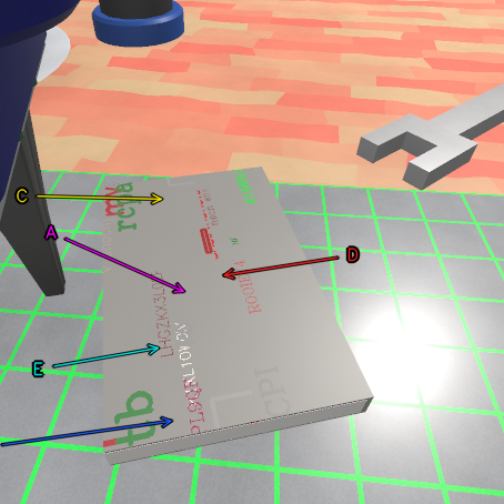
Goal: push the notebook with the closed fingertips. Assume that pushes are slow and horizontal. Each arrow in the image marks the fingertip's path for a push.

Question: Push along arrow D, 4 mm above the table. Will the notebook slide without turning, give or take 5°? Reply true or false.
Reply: true
